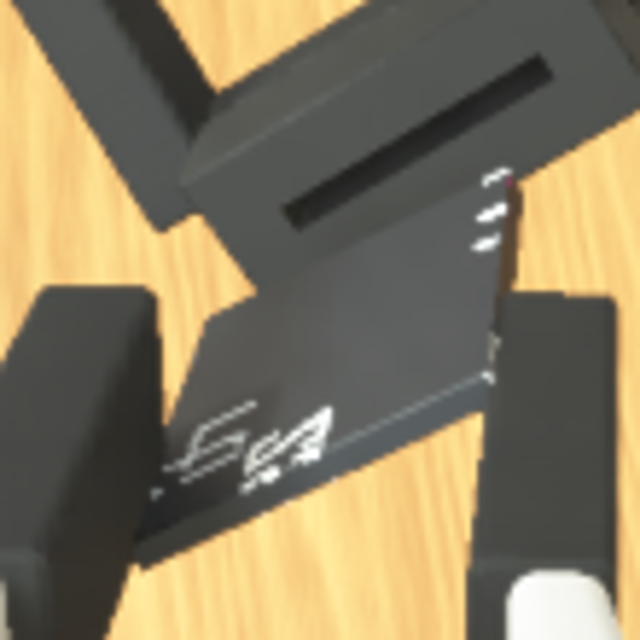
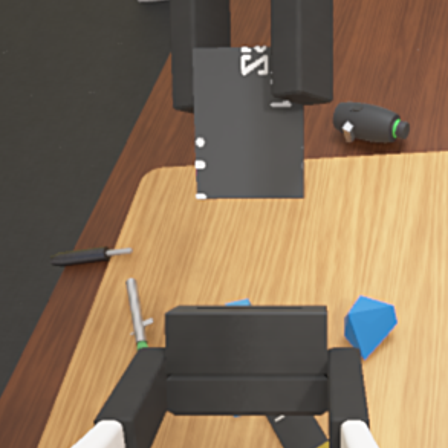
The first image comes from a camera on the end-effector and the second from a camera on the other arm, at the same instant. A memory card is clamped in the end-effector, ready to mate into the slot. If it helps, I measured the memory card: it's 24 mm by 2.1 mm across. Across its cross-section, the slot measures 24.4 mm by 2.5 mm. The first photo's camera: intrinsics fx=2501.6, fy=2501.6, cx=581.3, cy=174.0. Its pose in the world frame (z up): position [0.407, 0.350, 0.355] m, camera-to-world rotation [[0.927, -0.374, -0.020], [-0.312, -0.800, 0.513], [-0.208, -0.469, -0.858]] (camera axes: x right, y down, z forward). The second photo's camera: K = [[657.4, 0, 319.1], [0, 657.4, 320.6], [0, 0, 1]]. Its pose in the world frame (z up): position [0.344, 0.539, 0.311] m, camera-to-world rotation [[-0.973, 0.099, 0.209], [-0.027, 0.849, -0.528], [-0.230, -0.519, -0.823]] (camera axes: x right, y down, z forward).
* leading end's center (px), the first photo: (363, 254)
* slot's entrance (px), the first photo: (416, 144)
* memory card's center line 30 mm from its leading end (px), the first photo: (315, 458)
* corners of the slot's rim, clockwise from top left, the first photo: (279, 208), (539, 52), (556, 78), (297, 232)
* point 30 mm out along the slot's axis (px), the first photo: (383, 300)
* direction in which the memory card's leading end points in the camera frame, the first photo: [0.01, -0.36, 0.93]
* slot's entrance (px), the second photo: (249, 308)
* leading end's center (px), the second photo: (250, 198)
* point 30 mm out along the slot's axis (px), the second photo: (247, 175)
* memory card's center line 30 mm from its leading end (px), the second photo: (248, 57)
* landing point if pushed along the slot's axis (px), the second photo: (252, 309)
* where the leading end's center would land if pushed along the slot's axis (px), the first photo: (393, 130)

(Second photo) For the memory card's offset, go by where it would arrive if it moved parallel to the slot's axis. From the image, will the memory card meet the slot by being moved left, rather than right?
Yes

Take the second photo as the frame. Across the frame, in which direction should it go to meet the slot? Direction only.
left

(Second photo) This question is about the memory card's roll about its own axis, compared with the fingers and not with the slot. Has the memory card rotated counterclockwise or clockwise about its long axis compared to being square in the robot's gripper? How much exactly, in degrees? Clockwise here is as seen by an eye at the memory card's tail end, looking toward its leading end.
counterclockwise, 29°

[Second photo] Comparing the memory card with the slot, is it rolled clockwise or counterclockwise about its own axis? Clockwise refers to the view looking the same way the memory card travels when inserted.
clockwise

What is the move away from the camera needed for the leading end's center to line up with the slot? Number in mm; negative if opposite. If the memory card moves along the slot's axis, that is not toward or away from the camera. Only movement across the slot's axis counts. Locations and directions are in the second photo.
+2.0

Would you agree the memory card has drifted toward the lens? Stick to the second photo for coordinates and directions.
Yes
